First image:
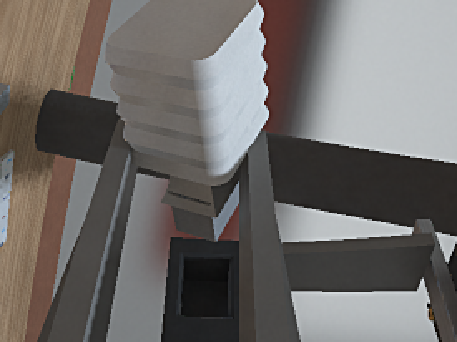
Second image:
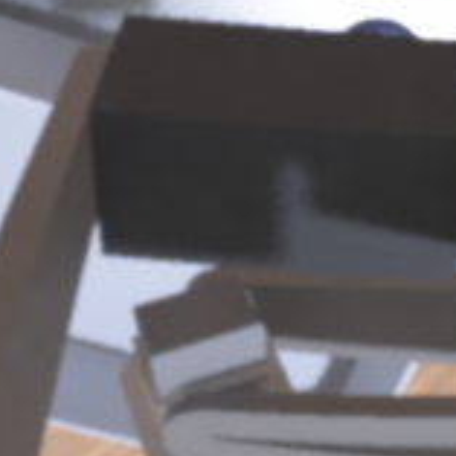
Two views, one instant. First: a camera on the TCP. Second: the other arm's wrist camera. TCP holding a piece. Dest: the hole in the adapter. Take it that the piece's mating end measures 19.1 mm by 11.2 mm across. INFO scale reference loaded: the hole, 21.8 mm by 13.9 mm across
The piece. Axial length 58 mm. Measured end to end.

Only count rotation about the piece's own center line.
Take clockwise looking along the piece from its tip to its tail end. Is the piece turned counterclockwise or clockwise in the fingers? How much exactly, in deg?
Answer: 23 degrees counterclockwise
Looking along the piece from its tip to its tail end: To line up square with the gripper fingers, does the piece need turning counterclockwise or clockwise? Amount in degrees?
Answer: 23 degrees clockwise
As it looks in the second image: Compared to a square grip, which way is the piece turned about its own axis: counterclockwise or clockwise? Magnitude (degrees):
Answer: 23 degrees counterclockwise
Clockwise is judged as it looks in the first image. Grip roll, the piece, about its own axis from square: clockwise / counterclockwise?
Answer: Clockwise
